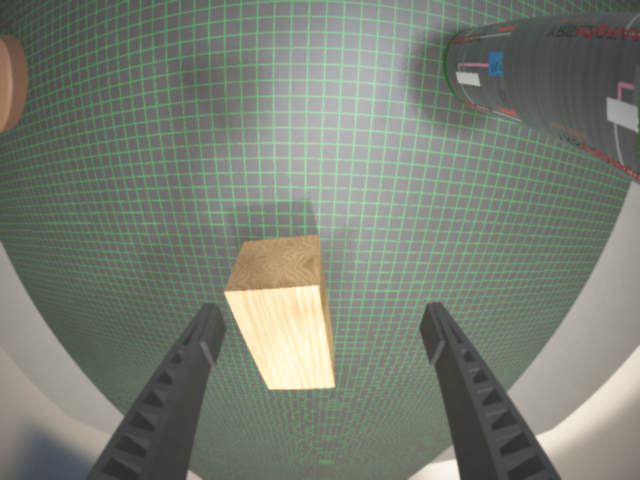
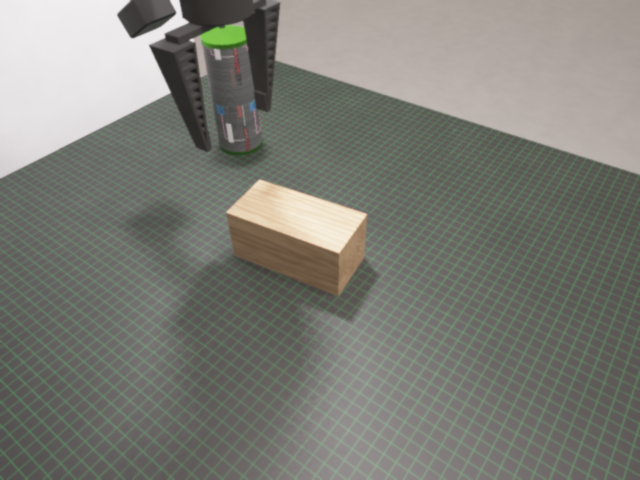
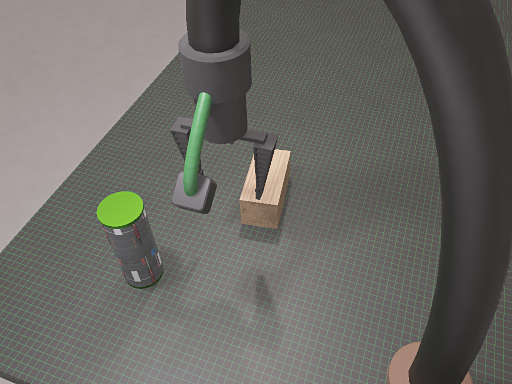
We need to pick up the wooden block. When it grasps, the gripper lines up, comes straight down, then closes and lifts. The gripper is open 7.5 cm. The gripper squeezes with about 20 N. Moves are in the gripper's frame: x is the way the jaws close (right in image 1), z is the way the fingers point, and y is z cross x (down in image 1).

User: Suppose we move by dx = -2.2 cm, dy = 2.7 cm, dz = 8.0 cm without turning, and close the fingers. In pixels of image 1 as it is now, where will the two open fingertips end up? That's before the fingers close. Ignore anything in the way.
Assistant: (231, 254) and (346, 253)

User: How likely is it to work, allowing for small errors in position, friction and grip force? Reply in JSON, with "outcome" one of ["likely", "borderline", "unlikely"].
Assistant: {"outcome": "likely"}
